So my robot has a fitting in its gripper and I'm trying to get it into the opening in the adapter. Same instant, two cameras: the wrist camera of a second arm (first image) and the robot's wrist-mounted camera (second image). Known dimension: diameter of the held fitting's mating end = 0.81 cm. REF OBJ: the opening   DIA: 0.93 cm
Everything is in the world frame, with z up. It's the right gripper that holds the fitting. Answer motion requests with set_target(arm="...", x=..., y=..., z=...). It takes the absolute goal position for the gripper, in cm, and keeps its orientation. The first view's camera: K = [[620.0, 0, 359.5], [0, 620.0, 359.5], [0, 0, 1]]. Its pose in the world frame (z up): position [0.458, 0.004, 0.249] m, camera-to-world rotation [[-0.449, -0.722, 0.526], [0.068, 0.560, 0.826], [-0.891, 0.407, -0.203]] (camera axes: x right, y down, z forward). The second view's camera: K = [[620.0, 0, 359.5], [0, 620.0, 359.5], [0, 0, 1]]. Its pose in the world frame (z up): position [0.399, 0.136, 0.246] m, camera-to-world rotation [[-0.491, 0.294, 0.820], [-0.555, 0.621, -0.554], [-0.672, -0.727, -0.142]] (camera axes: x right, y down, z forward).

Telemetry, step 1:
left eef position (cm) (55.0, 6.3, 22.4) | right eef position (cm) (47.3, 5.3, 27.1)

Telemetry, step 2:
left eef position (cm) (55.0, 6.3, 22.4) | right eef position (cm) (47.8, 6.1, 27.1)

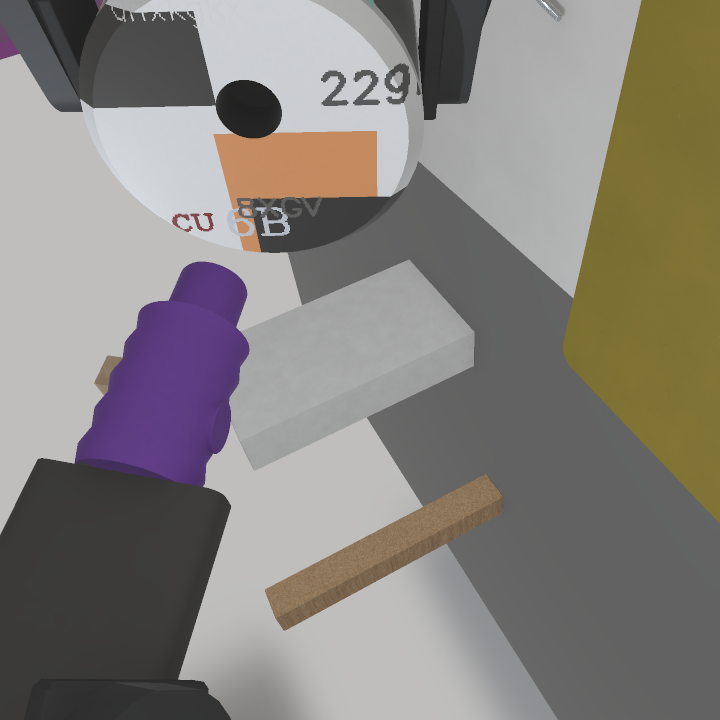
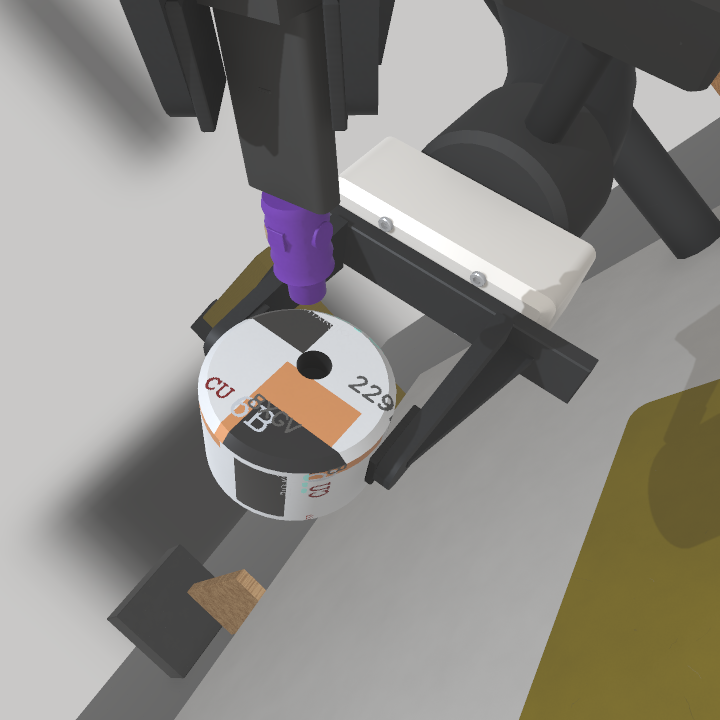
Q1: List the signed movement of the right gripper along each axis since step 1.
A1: (0.5, 0.8, 0.0)
